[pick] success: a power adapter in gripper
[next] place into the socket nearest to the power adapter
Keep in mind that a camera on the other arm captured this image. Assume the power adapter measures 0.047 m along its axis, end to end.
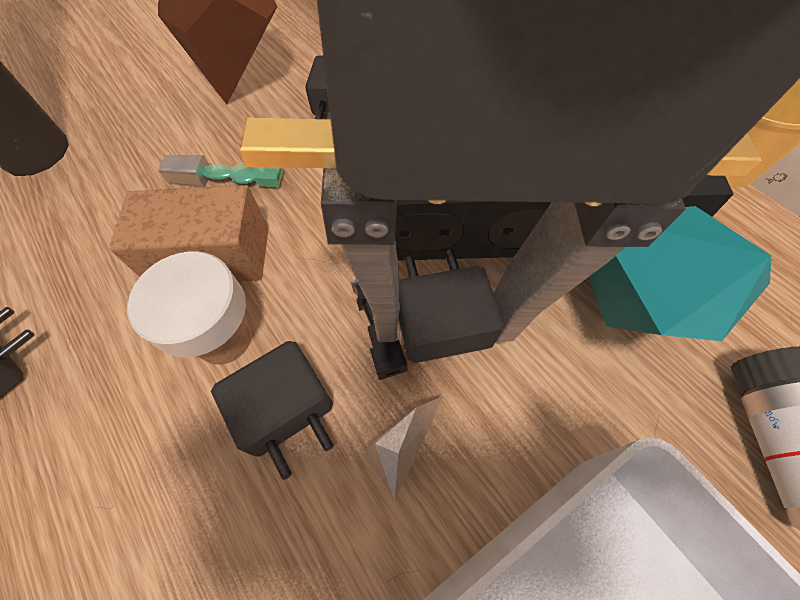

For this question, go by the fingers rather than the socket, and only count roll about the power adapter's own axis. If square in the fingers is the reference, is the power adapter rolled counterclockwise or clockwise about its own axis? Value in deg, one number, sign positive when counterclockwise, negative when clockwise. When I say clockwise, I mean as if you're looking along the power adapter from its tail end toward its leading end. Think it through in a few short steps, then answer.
Across its leading end, its midline runs from [404, 258] to [453, 250]
Square in the fingers, that would run from [404, 258] to [453, 251]
So it's rolled about 2° counterclockwise
=> 2
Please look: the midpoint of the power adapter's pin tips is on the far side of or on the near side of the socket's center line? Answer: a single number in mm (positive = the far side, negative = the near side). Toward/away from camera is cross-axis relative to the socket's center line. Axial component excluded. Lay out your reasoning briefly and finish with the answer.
Leading end at [428, 254], socket at [424, 233]
Gap along the axis ≈ 12.6 mm
Pushed straight in, it lands at [427, 232]
Its miss has a component of 1.1 px to the near side
Scale that way ≈ 1.26 px/mm
Offset = 1.1 / 1.26 = 0.9 mm
=> -0.9
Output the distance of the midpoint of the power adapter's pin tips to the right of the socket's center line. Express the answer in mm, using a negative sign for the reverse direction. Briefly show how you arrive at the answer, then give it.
Leading end at [428, 254], socket at [424, 233]
Gap along the axis ≈ 12.6 mm
Pushed straight in, it lands at [427, 232]
Its miss has a component of 3.5 px right
Scale that way ≈ 2.11 px/mm
Offset = 3.5 / 2.11 = 1.7 mm
=> 1.7
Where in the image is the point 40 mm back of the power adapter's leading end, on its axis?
[452, 332]
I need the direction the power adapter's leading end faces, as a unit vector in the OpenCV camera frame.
[-0.21, -0.86, 0.46]
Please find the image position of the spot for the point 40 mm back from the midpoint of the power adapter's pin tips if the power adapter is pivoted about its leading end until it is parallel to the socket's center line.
[433, 334]
